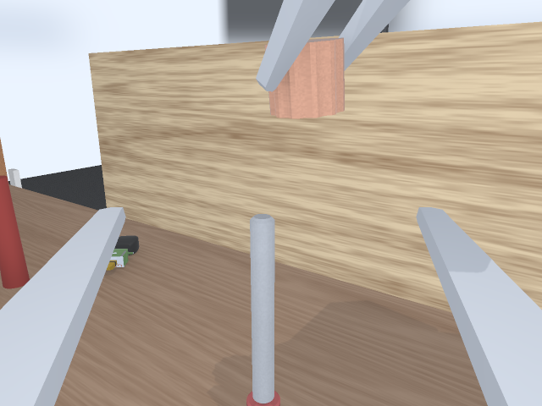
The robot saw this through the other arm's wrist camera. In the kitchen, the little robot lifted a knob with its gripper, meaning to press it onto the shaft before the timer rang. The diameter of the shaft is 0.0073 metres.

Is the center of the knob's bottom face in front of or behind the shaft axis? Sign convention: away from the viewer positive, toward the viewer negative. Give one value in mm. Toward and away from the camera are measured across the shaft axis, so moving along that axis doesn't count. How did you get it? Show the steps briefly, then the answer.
Bottom at (307, 110), shaft at (262, 216)
Gap along the axis ≈ 29.0 mm
Pushed straight on, it lands at (305, 197)
Its miss has a component of 18.9 px away from the viewer
Scale that way ≈ 0.91 px/mm
Offset = 18.9 / 0.91 = 20.8 mm
=> 20.8
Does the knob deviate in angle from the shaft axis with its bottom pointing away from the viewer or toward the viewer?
Away
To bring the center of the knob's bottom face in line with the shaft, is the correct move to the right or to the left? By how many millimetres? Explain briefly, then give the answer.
Bottom at (307, 110), shaft at (262, 216)
Gap along the axis ≈ 29.0 mm
Pushed straight on, it lands at (305, 197)
Its miss has a component of 42.8 px to the right
Scale that way ≈ 3.16 px/mm
Offset = 42.8 / 3.16 = 13.5 mm
=> Left, 13.5 mm
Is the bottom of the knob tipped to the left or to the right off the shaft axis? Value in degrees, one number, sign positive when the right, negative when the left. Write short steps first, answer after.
Bottom at (307, 110)
10 mm back along its center line: (306, 78)
If it were straight, that would be at (308, 78)
The difference has a component of 2.5 px to the left
At about 3.21 px/mm, that's 2.5 / 3.21 = 0.8 mm
Its top leans asin(0.8 / 10) = 5° that way, so its bottom points to the right
=> 5
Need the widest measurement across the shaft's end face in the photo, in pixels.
17 px
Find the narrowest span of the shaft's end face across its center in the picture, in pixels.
5 px
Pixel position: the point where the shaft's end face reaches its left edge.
(253, 216)
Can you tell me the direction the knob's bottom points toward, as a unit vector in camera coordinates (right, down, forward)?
[0.08, 0.92, 0.39]
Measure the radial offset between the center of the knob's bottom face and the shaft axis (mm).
24.8 mm
